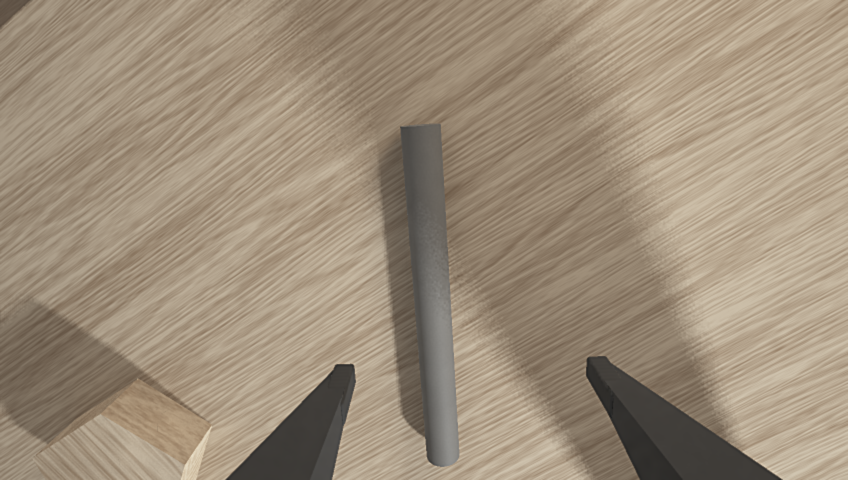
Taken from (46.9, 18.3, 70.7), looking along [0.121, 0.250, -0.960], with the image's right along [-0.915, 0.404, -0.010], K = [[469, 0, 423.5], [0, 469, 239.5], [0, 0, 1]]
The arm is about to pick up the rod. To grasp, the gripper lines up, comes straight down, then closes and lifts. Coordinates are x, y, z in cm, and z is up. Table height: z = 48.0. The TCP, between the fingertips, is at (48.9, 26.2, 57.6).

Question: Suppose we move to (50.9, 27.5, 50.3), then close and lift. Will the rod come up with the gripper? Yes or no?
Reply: No

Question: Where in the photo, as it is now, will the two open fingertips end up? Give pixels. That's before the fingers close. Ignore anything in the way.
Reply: (354, 325) and (506, 320)
